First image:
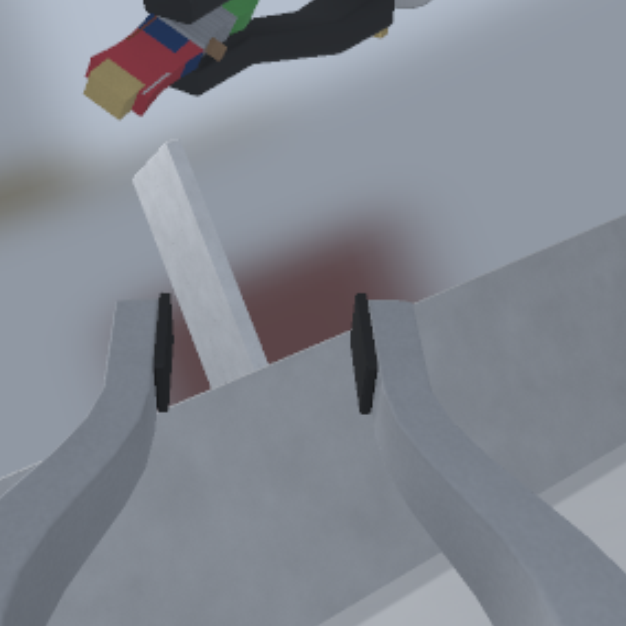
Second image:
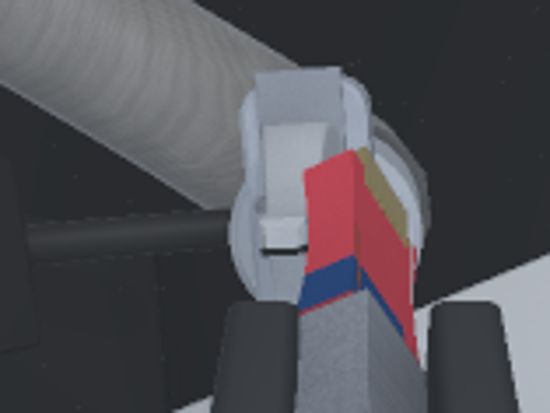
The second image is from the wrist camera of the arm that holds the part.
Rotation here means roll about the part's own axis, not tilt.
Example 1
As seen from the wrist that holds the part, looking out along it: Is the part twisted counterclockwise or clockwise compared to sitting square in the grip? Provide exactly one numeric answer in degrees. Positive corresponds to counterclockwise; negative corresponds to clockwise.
+28

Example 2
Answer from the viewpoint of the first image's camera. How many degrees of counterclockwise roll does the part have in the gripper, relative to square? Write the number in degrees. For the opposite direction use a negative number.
-28

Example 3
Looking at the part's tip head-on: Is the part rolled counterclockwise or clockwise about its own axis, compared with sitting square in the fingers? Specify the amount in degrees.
28° clockwise
